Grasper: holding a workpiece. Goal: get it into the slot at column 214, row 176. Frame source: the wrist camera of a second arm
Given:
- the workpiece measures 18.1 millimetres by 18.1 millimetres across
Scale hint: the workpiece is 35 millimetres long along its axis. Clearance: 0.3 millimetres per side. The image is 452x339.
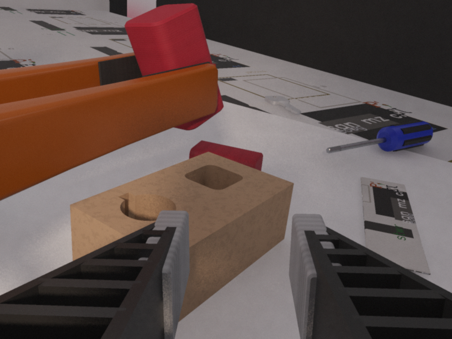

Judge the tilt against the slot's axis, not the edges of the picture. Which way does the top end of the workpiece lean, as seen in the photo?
Left
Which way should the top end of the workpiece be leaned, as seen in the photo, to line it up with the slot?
Right
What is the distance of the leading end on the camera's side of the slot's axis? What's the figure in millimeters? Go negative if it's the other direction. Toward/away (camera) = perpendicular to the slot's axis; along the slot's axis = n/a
+15
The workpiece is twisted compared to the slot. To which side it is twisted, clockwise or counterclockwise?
Clockwise
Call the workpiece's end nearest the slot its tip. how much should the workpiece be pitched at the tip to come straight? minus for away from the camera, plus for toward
+9°
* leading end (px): (191, 115)
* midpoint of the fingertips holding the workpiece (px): (186, 78)
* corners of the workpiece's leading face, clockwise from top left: (158, 124), (192, 102), (225, 107), (191, 131)
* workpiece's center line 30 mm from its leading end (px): (164, 28)
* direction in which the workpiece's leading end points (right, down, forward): [0.24, 0.82, 0.52]
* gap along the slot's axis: 29 mm
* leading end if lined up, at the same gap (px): (220, 106)
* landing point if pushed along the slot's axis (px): (186, 191)
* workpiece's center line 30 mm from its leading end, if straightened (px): (198, 23)
